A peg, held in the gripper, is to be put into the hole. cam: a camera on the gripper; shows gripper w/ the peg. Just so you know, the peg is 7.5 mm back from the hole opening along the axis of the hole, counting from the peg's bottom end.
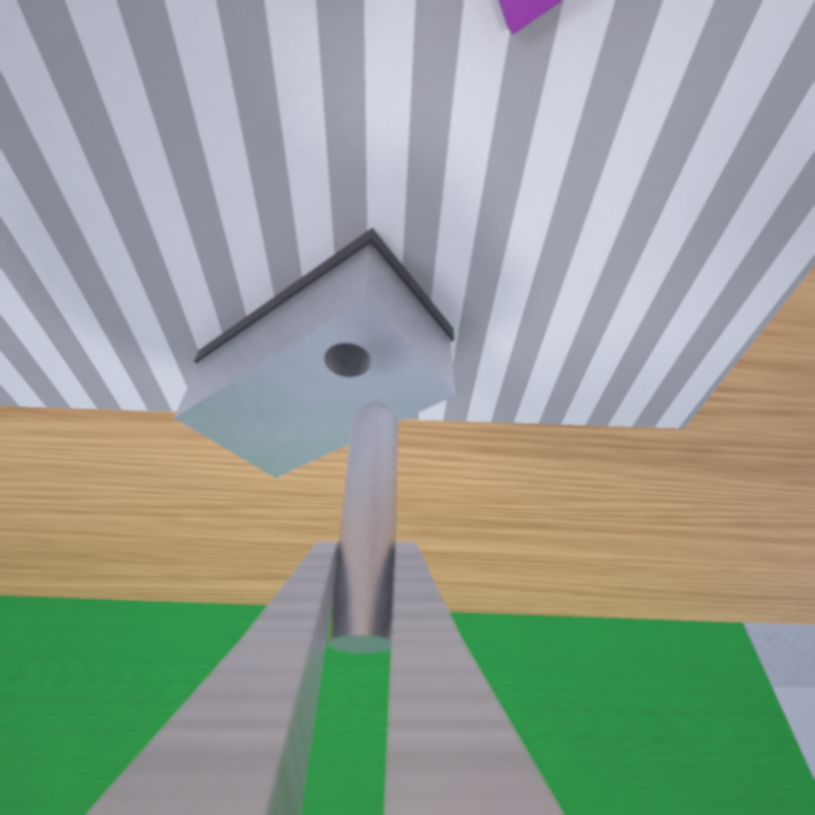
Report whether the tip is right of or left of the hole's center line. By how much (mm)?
8 mm right
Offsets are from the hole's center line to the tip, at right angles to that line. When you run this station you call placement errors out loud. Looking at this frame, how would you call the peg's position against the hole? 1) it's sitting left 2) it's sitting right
2
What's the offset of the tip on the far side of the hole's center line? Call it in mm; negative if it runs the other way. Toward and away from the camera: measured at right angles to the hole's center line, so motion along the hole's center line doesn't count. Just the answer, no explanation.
7
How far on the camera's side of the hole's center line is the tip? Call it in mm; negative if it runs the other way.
-7
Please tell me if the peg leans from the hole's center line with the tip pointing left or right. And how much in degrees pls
0°
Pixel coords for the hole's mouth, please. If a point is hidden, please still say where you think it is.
[347, 360]
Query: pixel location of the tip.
[376, 401]
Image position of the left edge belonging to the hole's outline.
[324, 358]
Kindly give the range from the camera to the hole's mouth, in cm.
12.4 cm
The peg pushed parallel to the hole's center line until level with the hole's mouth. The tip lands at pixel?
[377, 381]
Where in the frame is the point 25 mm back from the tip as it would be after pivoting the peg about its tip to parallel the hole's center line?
[371, 481]
